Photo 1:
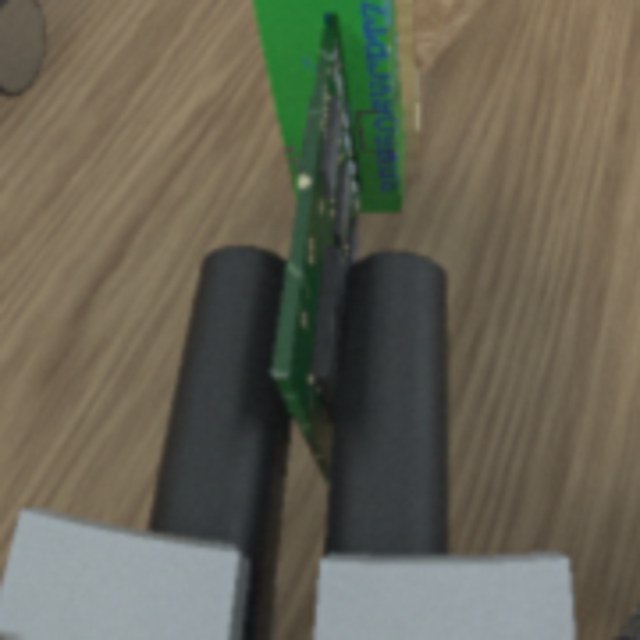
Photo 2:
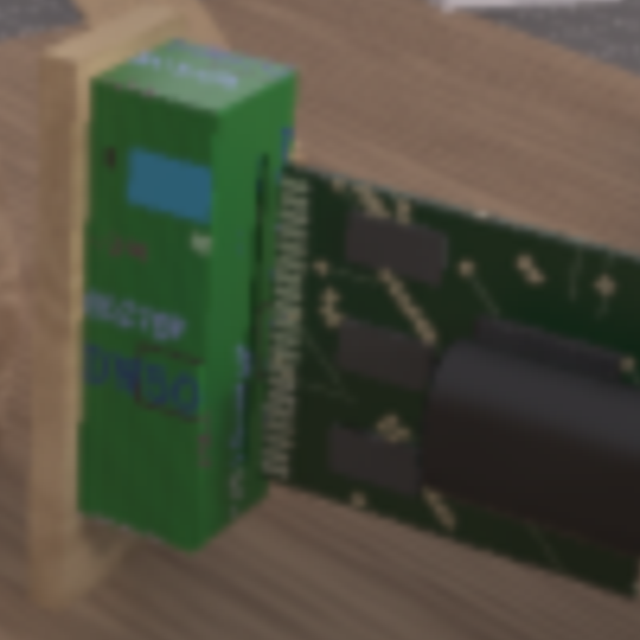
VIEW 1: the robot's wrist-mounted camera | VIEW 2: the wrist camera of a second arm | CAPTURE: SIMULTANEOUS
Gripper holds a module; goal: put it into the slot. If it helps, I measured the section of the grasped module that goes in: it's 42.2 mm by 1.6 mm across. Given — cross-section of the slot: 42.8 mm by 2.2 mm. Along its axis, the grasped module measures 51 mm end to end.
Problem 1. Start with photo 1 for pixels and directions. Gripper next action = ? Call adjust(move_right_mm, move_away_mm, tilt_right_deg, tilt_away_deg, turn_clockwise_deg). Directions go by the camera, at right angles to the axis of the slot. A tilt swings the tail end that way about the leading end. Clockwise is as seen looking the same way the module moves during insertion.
adjust(0.0, 0.0, 0, 0, 0)
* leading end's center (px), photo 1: (342, 127)
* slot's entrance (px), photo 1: (344, 113)
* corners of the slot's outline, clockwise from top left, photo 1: (322, 13), (338, 13), (362, 192), (349, 192)
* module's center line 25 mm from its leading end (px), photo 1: (328, 264)
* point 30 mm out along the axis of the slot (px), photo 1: (326, 278)
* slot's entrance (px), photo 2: (253, 317)
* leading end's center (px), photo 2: (272, 323)
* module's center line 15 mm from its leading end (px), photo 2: (381, 355)
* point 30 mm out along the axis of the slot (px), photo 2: (473, 383)
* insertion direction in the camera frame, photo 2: [-0.86, -0.27, 0.43]
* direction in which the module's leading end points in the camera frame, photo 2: [-0.86, -0.27, 0.43]
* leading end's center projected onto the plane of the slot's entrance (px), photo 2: (253, 317)
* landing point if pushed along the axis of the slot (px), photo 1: (344, 113)
